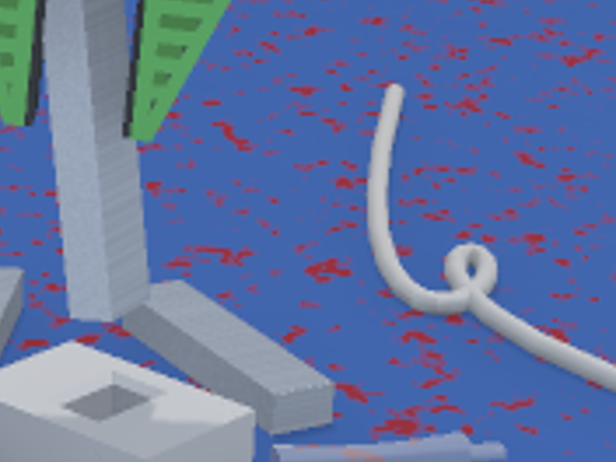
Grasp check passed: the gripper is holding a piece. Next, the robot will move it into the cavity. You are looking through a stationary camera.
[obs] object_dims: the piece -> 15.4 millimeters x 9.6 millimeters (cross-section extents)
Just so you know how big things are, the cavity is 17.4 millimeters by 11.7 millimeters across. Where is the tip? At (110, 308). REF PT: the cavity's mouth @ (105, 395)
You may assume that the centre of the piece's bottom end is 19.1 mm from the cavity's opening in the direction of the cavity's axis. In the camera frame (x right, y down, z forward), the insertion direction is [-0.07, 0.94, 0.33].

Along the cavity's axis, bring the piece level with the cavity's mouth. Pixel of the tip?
(107, 396)

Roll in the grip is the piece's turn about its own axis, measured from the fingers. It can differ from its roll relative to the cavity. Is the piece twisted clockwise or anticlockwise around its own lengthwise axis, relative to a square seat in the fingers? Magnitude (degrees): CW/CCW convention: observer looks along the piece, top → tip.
clockwise, 27°

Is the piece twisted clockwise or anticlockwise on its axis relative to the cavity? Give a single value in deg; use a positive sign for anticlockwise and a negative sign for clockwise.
12

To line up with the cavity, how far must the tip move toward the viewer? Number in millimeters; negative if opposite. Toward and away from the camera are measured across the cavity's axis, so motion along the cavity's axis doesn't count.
-0.5

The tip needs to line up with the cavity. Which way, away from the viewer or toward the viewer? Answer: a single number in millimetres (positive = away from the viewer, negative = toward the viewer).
0.5

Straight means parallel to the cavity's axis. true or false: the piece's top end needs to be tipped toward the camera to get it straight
true

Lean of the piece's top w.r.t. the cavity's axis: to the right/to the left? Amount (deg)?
left, 7°
